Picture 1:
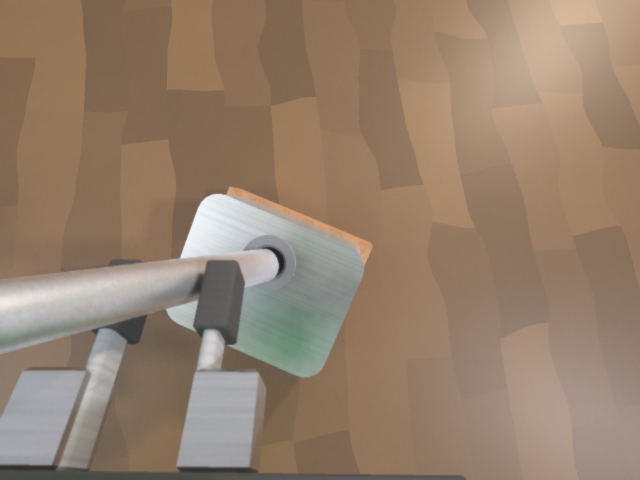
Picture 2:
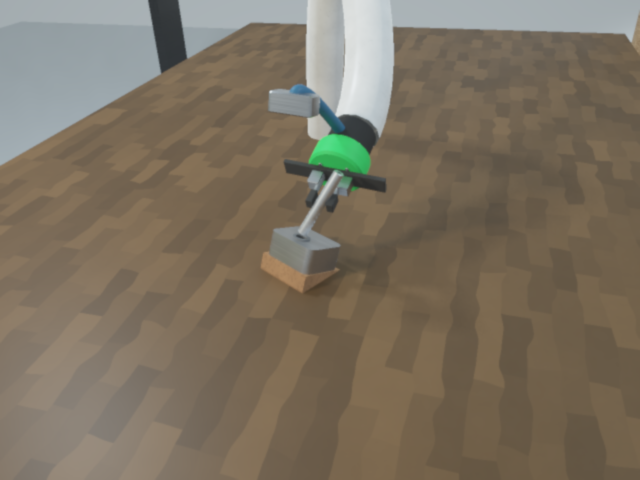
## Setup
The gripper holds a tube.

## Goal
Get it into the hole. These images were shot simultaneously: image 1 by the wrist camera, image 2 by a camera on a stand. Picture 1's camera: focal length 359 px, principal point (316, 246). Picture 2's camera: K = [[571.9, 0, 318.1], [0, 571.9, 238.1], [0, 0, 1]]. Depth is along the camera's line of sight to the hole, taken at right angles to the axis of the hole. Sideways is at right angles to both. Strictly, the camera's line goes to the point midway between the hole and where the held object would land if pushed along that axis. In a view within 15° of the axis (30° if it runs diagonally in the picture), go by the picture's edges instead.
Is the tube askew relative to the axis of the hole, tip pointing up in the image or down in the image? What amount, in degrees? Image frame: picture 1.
Down, 11°

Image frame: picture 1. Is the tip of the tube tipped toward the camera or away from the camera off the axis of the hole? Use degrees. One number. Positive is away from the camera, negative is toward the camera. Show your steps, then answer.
Tip at (264, 265)
50 mm back along its center line: (154, 286)
If it were straight, that would be at (213, 295)
The difference has a component of 51.3 px away from the camera
At about 3.86 px/mm, that's 51.3 / 3.86 = 13.3 mm
Its tail end leans asin(13.3 / 50) = 15° that way, so its tip points toward the camera
=> -15
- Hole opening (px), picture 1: (267, 263)
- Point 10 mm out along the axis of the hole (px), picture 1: (261, 267)
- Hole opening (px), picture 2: (301, 236)
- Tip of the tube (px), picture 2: (302, 232)
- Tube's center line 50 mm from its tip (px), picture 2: (323, 198)
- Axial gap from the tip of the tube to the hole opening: 5.4 mm
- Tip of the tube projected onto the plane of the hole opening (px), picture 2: (301, 236)
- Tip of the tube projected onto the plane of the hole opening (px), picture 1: (267, 263)
